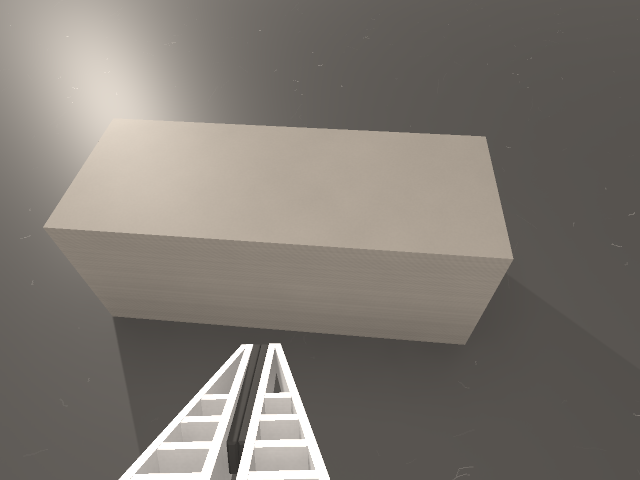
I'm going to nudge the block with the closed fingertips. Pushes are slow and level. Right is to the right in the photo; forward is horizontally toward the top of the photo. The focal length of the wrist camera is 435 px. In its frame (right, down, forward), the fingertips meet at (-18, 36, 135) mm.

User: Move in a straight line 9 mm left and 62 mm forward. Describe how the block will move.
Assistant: It slides, and turns clockwise by about 10° (seen from above).
